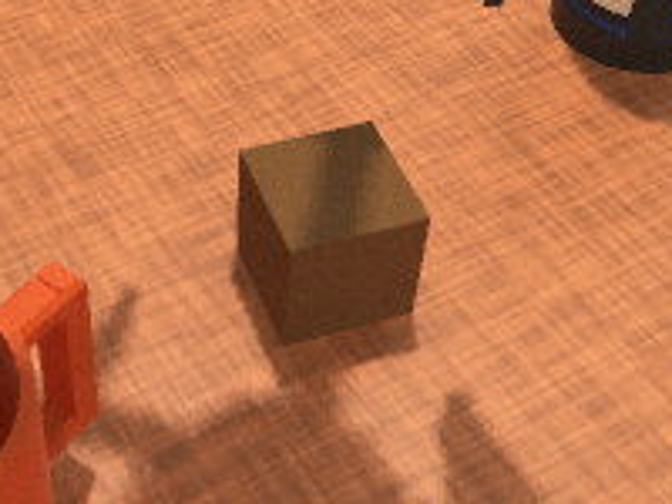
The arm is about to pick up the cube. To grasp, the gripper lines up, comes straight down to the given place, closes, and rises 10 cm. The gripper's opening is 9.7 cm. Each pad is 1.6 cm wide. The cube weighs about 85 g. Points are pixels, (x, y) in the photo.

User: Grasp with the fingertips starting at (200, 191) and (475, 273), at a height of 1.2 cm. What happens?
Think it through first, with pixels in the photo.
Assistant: Way in: clear.
The fingers overlap it by 3.4 cm from their tips.
Width at the pads: 5.9 cm
Once gripped, the pads press on it about 15° from head-on.
Weight: about 85 g
Center of mass: (327, 232), 1.1 cm horizontally from the middle of where it's gripped
The pads can hold that.
Answer: It's held firmly, and lifts cleanly.
